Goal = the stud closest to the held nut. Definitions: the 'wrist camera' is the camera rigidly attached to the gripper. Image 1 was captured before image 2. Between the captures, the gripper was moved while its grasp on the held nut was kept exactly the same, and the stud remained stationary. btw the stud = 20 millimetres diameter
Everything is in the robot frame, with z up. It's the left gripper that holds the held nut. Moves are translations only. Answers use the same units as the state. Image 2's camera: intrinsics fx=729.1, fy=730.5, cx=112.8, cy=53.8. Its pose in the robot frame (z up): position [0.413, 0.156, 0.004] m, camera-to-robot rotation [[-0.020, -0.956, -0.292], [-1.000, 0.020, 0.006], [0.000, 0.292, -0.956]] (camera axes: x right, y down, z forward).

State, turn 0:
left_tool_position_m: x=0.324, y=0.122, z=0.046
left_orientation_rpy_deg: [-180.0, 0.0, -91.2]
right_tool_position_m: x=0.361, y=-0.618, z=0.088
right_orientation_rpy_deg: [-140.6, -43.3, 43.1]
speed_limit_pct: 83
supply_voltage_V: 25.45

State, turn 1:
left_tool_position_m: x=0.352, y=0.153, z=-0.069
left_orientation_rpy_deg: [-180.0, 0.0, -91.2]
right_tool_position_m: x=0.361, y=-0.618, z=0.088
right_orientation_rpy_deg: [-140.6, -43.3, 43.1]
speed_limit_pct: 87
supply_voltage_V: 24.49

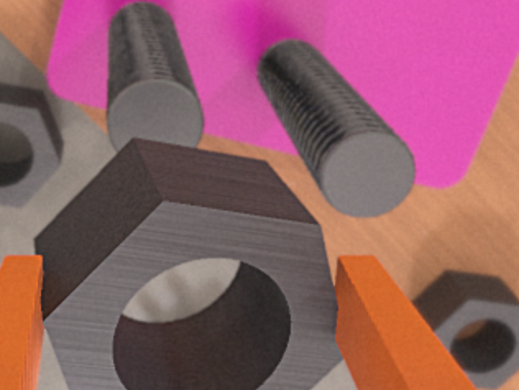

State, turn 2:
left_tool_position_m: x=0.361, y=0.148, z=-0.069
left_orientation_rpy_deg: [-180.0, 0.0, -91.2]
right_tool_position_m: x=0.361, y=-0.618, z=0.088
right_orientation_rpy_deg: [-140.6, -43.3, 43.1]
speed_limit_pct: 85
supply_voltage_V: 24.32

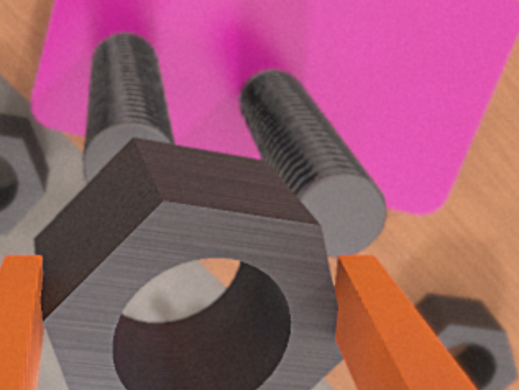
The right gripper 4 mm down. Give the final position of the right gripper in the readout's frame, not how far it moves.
x=0.361, y=-0.618, z=0.084

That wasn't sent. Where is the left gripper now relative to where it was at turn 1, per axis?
x=0.009, y=-0.005, z=0.000
